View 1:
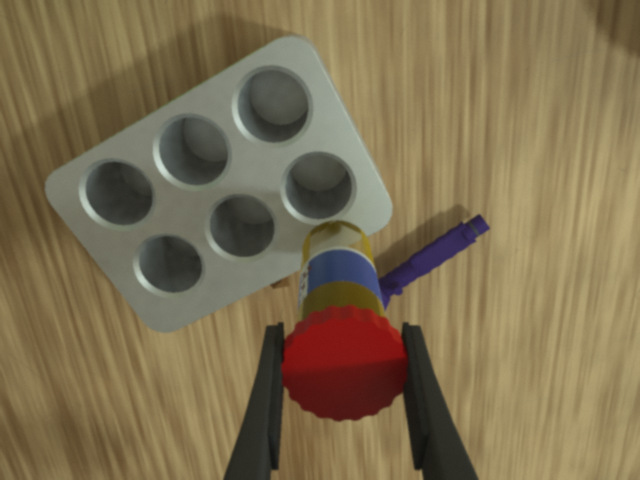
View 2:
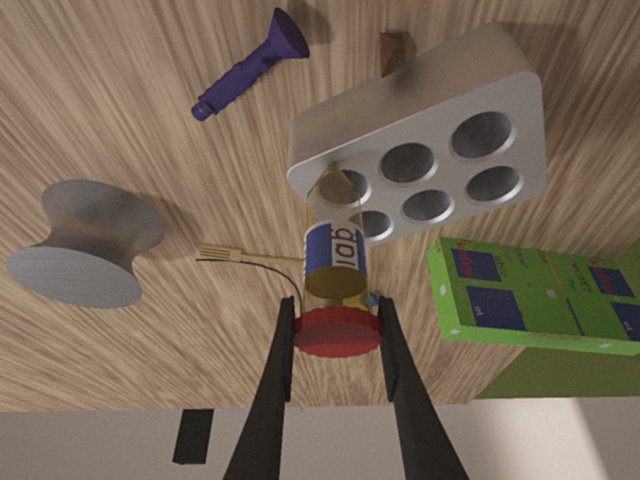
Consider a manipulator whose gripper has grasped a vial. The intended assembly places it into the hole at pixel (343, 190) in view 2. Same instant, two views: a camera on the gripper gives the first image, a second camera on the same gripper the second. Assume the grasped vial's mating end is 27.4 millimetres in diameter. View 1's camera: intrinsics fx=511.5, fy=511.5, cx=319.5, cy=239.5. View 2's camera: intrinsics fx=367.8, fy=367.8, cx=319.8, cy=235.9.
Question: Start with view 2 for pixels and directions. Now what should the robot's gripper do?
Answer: Move the vial 5.9 mm to the right and 18.2 mm further from the camera. Then push it straight in.
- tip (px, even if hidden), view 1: [334, 228]
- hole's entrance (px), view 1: [318, 189]
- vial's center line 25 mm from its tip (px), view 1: [336, 252]
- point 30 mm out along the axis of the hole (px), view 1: [318, 212]
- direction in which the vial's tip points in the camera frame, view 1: [0.00, -0.41, 0.91]
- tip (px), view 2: [332, 168]
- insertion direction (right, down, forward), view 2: [0.00, -0.79, 0.61]
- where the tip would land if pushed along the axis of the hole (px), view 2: [332, 167]
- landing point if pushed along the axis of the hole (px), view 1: [334, 227]
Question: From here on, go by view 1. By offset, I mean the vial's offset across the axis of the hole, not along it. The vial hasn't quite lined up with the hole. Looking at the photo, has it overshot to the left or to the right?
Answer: It has overshot to the right.
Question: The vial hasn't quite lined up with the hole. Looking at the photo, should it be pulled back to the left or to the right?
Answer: It should be pulled back to the left.
